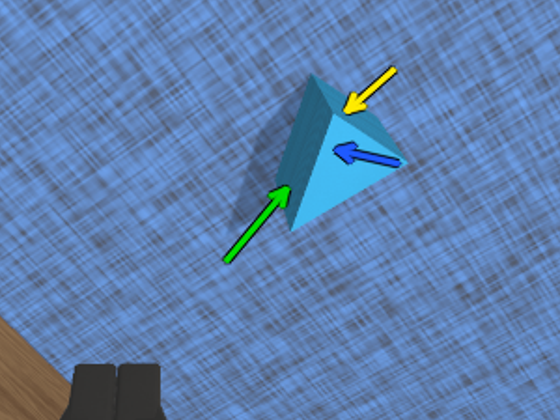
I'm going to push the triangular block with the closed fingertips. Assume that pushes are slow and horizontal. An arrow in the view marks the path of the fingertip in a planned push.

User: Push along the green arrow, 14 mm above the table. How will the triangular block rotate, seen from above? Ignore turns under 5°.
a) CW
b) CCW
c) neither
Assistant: c
